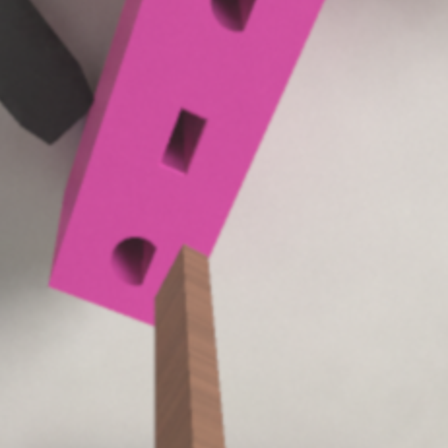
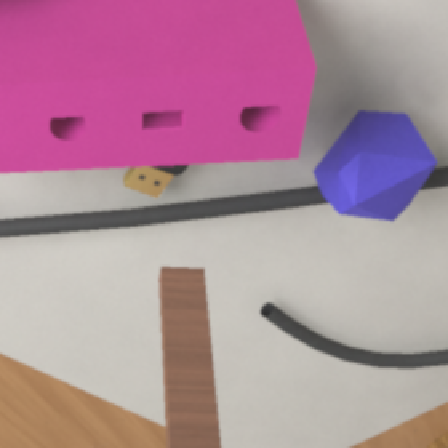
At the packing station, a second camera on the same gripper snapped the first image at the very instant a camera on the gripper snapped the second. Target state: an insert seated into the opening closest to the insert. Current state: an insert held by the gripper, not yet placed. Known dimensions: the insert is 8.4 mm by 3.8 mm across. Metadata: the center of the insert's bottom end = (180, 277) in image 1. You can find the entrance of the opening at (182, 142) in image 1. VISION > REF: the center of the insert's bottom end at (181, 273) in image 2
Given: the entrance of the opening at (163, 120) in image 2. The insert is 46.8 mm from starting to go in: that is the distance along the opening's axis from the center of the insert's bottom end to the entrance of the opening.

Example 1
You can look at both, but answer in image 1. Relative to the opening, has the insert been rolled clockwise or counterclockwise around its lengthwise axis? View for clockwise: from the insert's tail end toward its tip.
clockwise

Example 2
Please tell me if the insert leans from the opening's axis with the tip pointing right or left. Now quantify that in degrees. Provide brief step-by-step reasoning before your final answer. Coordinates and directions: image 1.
Tip at (180, 277)
30 mm back along its center line: (186, 397)
If it were straight, that would be at (183, 403)
The difference has a component of 3.1 px right
At about 8.79 px/mm, that's 3.1 / 8.79 = 0.4 mm
Its tail end leans asin(0.4 / 30) = 1° that way, so its tip points left
=> 1° left
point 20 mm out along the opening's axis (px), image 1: (184, 192)
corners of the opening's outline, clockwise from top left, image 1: (180, 108), (206, 120), (184, 174), (159, 163)
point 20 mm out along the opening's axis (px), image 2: (169, 179)
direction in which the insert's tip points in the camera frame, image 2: [0.04, -0.78, 0.62]
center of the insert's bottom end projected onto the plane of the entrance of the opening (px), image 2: (165, 122)
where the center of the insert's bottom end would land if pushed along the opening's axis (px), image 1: (178, 143)

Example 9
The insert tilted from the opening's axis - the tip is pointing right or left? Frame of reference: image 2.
right
